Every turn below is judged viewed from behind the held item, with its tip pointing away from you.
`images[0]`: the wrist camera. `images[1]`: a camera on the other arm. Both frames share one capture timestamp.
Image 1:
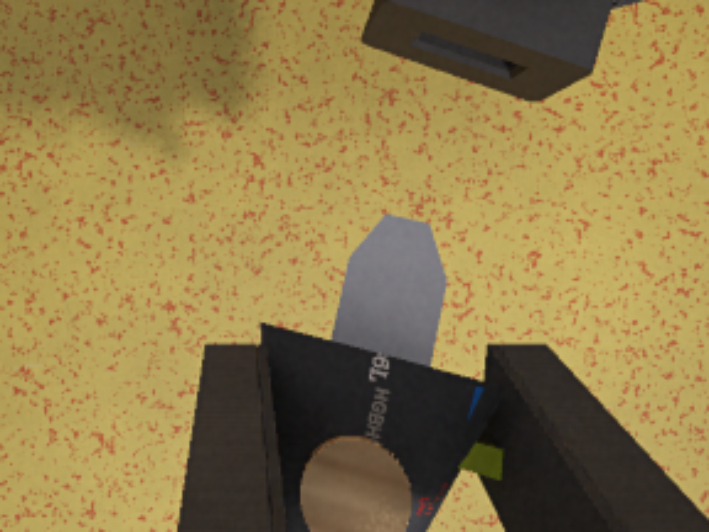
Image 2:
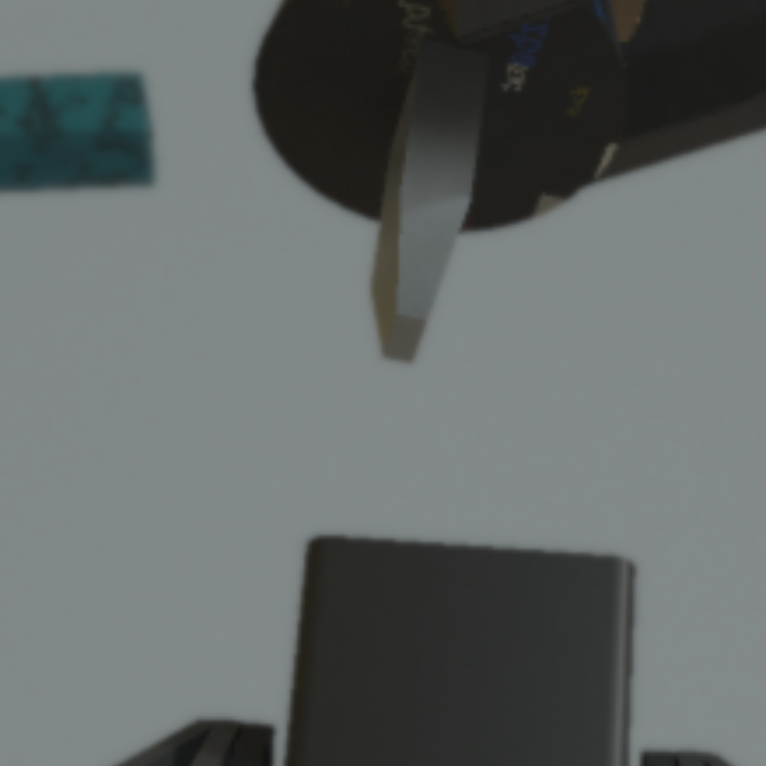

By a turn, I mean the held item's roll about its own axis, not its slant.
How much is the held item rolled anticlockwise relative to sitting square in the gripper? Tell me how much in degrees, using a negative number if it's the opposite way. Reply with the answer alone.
8
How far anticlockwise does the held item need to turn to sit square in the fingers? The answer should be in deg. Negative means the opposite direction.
-8
